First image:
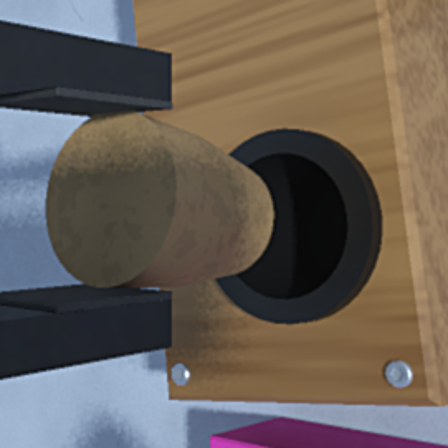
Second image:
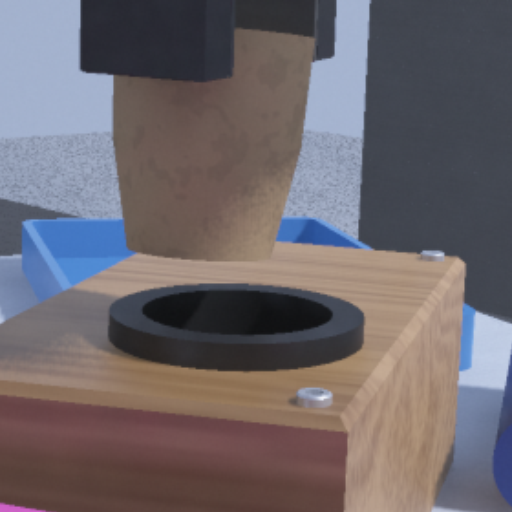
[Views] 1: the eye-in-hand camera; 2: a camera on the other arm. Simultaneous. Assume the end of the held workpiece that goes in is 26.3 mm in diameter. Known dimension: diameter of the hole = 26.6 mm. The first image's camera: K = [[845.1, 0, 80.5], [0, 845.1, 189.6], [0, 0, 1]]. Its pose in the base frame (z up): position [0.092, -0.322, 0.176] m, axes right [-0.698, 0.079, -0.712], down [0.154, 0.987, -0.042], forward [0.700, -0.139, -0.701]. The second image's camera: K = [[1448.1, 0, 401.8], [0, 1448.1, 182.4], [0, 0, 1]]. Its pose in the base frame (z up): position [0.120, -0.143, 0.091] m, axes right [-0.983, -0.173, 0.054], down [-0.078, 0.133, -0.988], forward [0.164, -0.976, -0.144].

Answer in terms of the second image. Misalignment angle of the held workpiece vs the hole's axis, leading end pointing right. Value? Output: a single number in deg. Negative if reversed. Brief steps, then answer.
Leading end at (199, 252)
20 mm back along its center line: (209, 110)
If it were straight, that would be at (204, 110)
The difference has a component of 5.4 px right
At about 7.23 px/mm, that's 5.4 / 7.23 = 0.7 mm
Its tail end leans asin(0.7 / 20) = 2° that way, so its leading end points left
Answer: -2

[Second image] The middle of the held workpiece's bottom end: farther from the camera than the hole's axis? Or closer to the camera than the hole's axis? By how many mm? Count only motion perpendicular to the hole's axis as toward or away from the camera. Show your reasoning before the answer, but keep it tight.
The second image: leading end at (199, 252), hole at (238, 311)
The first image: leading end at (225, 219), hole at (279, 225)
Let g be the gap along the axis, d the offset away from the second image's camera, and s the offset to the right in the second image
s ≈ -5.7 mm
In the second image it looks 8.1 mm out along the axis: 0.97 g + 0.24 d = 8.1
In the first image it looks -1.0 mm across the axis (down is positive): -0.91 d - 0.42 s = -1.0
Solving: g = 7.4 mm, d = 3.7 mm
Answer: farther, 3.7 mm

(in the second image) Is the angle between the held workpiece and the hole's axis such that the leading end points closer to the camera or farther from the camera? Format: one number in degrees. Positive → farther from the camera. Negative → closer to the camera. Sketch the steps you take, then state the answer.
If it were straight, the held workpiece would be seen about 79° from end-on
It's seen about 84° from end-on
Its tail end leans 84 - 79 = 5° farther from the camera, so its leading end points closer to the camera
Answer: -5

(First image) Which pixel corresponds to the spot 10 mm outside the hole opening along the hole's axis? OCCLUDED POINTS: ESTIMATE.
(248, 225)

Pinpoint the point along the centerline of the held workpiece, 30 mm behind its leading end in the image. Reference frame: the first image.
(111, 198)

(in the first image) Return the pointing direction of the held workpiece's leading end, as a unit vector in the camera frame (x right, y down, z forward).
[0.71, 0.13, 0.69]

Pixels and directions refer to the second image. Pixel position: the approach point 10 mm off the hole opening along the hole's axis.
(240, 240)

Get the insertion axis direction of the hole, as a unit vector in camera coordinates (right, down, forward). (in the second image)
[-0.05, 0.99, 0.14]

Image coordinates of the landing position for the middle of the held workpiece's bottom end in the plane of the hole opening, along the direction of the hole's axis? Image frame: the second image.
(197, 303)

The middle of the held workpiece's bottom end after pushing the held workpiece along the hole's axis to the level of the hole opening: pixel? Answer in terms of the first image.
(248, 220)

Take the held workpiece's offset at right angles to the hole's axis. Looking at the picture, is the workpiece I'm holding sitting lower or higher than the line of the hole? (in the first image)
higher

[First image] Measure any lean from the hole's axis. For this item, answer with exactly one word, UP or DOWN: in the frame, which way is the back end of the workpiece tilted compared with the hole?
UP

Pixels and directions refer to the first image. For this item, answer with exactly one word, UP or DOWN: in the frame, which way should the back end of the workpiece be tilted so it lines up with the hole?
DOWN
